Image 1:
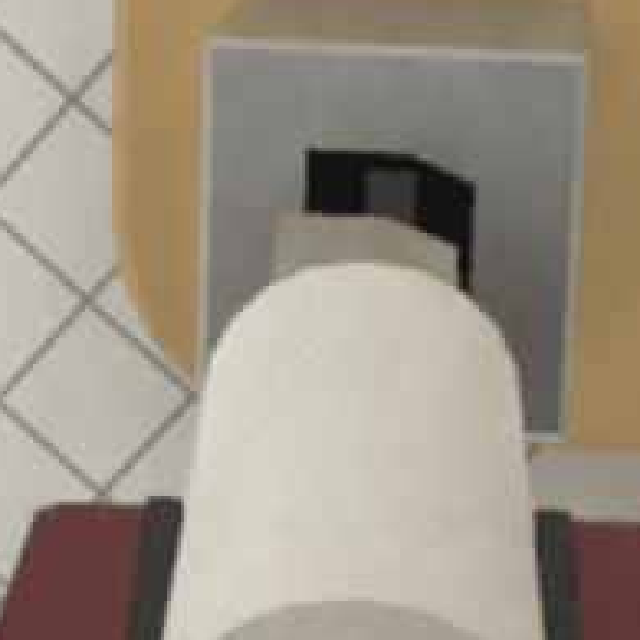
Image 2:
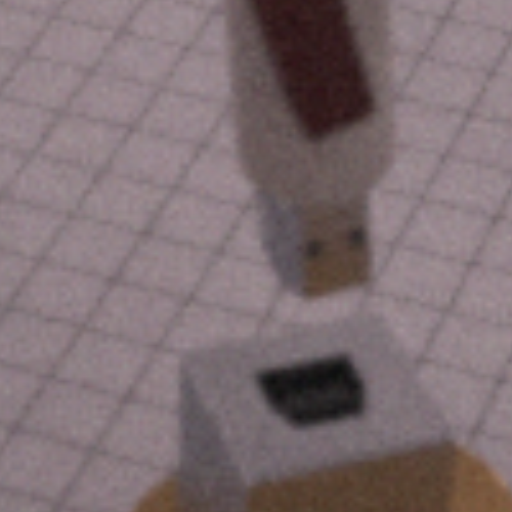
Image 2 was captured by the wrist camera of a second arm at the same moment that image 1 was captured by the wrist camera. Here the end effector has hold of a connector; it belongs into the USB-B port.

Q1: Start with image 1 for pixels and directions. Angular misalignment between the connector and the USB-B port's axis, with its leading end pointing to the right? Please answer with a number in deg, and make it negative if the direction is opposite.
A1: -4
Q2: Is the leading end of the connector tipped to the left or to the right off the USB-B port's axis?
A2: Left
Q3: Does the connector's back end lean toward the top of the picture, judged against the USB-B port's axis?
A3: No
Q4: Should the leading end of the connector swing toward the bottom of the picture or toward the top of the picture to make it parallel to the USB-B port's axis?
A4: Down
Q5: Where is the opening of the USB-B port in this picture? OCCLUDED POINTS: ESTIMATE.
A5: (387, 243)
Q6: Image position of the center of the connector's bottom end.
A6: (365, 307)
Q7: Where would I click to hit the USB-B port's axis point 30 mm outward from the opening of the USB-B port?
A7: (330, 412)
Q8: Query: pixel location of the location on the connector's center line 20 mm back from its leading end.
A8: (358, 492)
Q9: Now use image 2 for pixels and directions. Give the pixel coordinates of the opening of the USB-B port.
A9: (315, 392)
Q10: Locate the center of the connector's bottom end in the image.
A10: (323, 264)
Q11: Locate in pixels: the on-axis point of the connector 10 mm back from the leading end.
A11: (317, 174)
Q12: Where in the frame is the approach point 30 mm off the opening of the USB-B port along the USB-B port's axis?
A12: (328, 100)
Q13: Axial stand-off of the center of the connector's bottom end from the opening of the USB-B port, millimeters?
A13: 14 mm
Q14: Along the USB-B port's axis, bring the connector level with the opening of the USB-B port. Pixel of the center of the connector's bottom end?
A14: (317, 391)
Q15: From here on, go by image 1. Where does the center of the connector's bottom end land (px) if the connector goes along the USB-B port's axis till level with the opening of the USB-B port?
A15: (388, 240)
